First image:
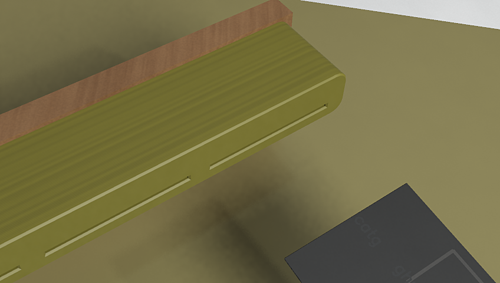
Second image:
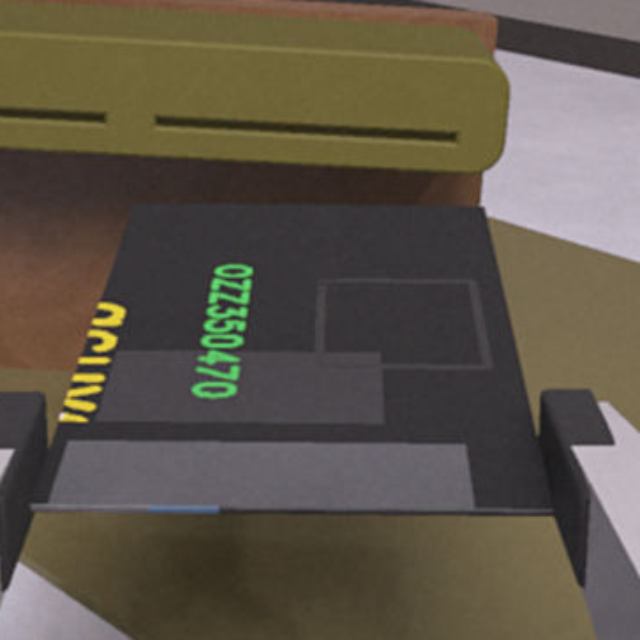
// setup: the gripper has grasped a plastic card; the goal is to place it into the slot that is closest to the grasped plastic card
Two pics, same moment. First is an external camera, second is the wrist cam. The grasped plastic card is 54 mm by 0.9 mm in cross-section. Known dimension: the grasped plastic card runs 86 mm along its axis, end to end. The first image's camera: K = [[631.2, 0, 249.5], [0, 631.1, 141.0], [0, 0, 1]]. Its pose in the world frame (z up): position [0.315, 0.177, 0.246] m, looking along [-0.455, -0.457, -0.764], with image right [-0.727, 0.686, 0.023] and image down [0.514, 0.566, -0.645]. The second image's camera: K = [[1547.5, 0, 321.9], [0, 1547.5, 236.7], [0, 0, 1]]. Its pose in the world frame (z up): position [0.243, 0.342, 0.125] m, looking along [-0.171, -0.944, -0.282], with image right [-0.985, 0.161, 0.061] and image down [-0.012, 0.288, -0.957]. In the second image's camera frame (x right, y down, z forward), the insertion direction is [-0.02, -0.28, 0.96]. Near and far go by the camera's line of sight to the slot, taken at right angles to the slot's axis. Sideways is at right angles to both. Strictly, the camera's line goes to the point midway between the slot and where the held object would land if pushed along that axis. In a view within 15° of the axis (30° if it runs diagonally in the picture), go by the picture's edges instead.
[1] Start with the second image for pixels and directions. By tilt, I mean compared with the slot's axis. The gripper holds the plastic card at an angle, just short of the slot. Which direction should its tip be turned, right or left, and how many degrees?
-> Left, 1.8 degrees
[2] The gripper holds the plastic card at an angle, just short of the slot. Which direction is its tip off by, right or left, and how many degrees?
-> Right, 1.8 degrees
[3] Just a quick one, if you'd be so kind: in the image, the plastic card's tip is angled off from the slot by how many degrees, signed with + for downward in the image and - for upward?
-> -6.0°
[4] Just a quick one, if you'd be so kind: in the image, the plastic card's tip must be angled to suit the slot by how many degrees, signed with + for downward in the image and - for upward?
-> +6.0°
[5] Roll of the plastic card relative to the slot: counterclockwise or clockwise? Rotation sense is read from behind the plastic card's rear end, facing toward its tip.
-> counterclockwise
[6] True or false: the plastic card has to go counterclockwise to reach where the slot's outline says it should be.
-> False.
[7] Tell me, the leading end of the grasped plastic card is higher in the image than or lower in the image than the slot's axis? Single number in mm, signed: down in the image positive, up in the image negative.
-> 2.0
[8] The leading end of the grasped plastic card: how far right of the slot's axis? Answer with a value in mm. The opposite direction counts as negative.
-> 0.0
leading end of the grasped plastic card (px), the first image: (347, 219)
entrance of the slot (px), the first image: (271, 134)
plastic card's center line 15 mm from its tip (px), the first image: (375, 253)
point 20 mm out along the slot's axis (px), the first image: (303, 169)
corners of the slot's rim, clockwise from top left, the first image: (212, 164), (325, 105), (324, 108), (213, 167)
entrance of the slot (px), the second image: (306, 131)
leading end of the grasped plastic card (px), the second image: (309, 206)
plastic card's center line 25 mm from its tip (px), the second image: (305, 272)
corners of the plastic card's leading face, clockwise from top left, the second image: (143, 202), (475, 205), (475, 210), (143, 208)
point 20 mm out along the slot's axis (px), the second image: (307, 156)
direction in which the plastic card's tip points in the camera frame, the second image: [0.01, -0.38, 0.92]
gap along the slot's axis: 44.7 mm
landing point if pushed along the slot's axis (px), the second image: (306, 141)
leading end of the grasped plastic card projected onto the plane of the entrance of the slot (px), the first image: (271, 138)
